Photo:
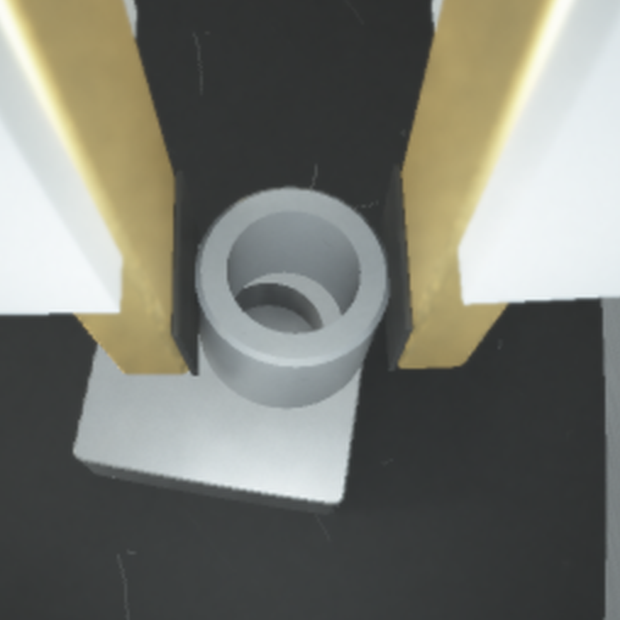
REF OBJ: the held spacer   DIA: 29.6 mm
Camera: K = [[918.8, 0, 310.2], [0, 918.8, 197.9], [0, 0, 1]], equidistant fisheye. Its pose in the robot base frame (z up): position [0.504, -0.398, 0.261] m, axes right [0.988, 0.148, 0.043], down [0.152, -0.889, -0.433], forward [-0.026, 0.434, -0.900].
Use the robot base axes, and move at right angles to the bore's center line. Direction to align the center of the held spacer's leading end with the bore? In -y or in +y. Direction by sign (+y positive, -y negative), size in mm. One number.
23.3
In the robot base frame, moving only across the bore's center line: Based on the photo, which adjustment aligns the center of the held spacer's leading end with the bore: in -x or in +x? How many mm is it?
-x, 6.7 mm
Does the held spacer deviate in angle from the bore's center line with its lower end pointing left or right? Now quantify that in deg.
Left, 2 deg
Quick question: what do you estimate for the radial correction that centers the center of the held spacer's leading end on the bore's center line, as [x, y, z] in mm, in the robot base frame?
[-6.7, 23.3, 0.0]
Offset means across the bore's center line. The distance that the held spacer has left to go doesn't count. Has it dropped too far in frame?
Yes
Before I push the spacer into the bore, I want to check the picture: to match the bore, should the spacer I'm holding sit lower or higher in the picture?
higher
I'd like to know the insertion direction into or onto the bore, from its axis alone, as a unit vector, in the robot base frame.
[0.00, 0.00, -1.00]
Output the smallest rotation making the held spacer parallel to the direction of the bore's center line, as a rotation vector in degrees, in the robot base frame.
[3, -2, 0]
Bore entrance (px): [268, 335]
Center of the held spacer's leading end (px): [284, 325]
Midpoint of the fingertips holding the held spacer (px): [291, 300]
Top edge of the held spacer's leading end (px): [285, 248]
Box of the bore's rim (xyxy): [212, 282, 324, 389]
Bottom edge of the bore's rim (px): [267, 389]
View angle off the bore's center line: 17 deg
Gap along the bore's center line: 83.9 mm
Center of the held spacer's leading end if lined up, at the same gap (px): [268, 199]
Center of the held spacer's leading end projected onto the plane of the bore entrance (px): [279, 423]
